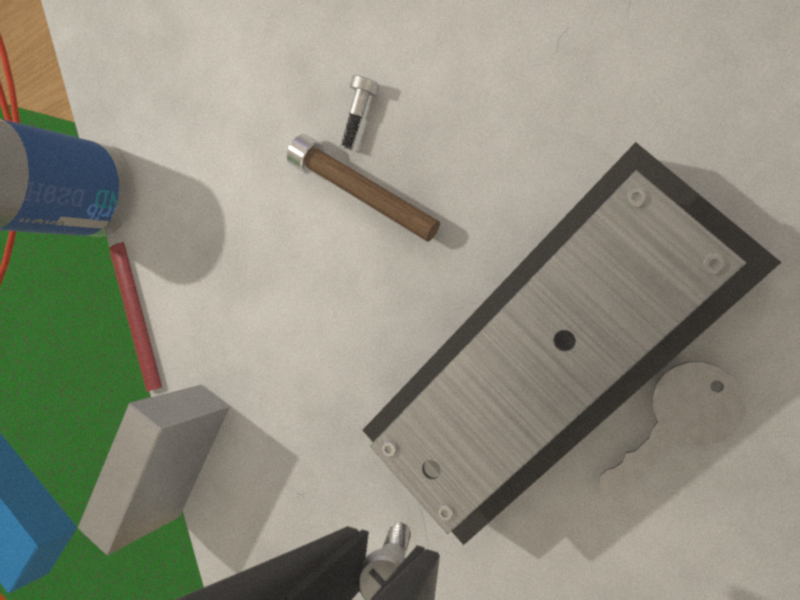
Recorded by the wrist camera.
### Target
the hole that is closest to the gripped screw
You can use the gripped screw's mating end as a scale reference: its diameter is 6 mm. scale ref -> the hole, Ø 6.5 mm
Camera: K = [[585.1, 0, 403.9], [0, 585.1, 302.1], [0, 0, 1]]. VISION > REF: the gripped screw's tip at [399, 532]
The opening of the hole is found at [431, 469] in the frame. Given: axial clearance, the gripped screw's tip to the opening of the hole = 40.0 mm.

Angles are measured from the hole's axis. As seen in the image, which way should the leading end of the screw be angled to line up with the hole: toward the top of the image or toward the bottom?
top
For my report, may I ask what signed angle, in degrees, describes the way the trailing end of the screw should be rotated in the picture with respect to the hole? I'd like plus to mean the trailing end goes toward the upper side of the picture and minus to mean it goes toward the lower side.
-3°
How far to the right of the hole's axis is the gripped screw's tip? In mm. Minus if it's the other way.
+5.1
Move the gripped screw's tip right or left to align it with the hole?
left
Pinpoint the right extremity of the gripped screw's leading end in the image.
[411, 533]
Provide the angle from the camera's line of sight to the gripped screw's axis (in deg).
23
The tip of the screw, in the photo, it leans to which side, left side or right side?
left
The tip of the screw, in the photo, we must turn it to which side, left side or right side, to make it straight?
right
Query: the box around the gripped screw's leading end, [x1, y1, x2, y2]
[389, 521, 410, 543]
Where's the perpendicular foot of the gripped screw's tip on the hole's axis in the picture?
[381, 517]
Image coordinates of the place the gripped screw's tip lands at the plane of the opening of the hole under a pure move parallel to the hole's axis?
[446, 481]
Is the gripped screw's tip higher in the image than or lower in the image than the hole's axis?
lower
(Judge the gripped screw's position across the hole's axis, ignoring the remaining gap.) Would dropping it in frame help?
No
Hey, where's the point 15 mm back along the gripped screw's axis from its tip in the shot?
[391, 557]
